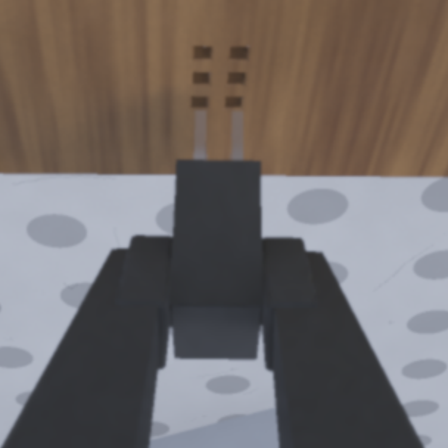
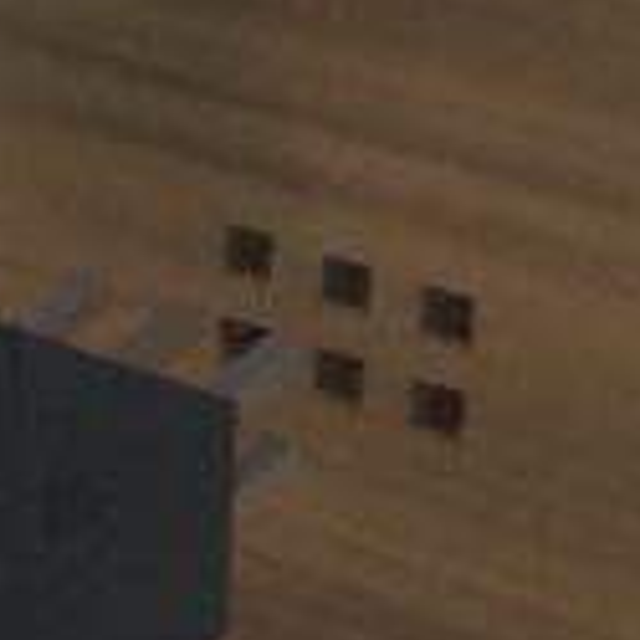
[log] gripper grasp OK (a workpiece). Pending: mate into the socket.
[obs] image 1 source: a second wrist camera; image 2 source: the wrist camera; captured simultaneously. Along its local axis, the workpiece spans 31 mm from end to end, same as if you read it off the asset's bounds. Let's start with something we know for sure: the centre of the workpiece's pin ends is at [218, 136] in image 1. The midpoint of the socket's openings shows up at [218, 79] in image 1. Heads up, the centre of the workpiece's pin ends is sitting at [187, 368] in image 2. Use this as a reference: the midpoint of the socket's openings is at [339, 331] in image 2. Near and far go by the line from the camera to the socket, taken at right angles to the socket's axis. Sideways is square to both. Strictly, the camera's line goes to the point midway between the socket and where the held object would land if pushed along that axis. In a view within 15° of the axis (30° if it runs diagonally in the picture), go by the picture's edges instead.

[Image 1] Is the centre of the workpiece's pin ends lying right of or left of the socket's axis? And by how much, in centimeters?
left, 0.03 cm
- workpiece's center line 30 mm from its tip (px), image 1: [216, 325]
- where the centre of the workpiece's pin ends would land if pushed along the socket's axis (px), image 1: [217, 100]
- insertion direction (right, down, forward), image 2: [0.54, -0.32, 0.78]
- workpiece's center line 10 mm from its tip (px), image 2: [70, 459]
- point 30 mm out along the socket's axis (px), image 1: [226, 253]
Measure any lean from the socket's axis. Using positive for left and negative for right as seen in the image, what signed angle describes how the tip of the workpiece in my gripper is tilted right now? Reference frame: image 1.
-3°
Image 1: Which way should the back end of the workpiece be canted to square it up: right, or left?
It should be canted right.
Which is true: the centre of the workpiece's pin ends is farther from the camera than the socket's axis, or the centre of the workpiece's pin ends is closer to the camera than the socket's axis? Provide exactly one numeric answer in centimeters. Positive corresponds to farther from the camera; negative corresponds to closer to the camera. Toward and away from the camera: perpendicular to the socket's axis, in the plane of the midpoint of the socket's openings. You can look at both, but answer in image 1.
0.45
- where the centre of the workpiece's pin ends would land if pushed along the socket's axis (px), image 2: [253, 304]
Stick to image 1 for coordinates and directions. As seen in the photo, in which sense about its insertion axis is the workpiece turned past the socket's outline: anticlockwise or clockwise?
anticlockwise
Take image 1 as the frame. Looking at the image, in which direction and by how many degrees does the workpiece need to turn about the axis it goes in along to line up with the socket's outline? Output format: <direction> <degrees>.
clockwise 3
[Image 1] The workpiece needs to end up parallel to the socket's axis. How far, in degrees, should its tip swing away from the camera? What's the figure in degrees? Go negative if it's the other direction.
3
